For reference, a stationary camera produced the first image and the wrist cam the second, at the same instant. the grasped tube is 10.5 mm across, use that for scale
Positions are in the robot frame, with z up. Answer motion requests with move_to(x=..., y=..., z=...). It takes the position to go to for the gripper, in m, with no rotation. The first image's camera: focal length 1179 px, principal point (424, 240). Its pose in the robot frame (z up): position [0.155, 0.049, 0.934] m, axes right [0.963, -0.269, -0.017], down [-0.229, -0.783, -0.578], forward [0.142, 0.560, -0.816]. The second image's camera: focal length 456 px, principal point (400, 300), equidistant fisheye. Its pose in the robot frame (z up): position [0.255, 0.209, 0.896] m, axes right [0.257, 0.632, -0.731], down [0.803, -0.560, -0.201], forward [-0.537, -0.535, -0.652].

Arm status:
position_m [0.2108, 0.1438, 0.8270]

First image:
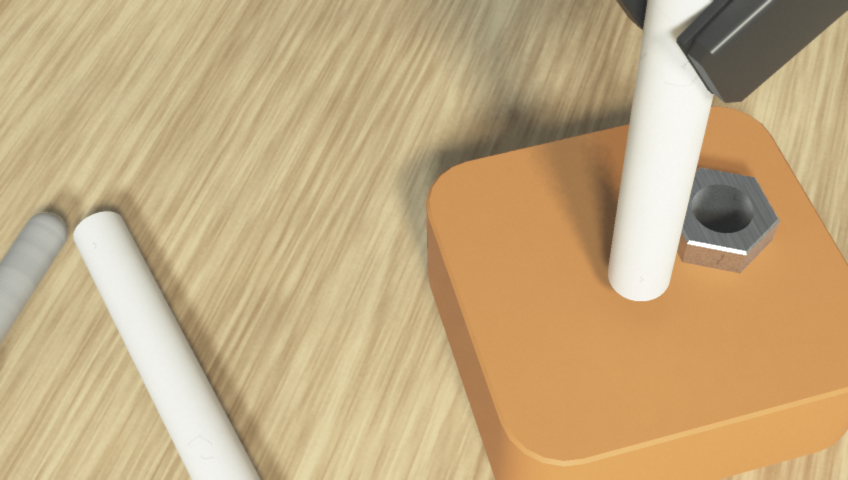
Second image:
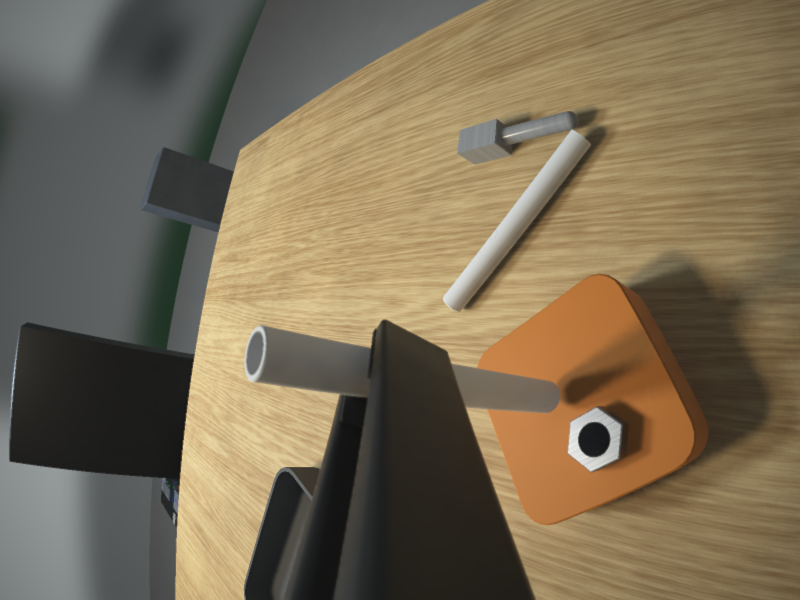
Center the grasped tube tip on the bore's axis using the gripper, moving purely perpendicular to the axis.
move_to(x=0.2303, y=0.1530, z=0.8270)
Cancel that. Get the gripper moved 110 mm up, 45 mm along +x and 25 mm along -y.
move_to(x=0.2558, y=0.1188, z=0.9370)
